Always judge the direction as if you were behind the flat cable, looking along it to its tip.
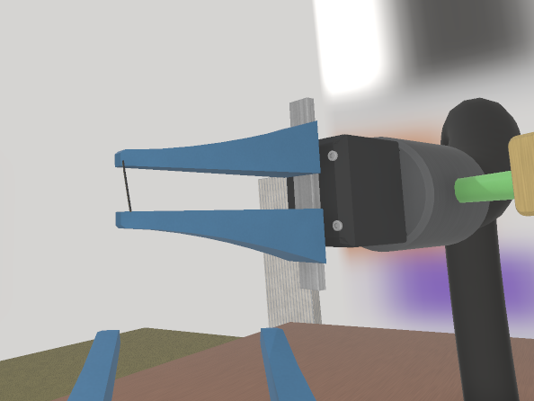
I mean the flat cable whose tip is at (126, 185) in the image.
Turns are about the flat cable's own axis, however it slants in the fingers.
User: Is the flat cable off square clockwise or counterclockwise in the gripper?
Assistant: Clockwise
